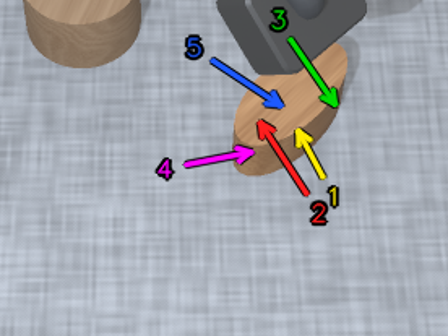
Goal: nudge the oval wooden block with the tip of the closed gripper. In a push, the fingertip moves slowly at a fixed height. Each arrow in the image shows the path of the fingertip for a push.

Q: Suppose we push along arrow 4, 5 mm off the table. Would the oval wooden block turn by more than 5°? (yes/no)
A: yes
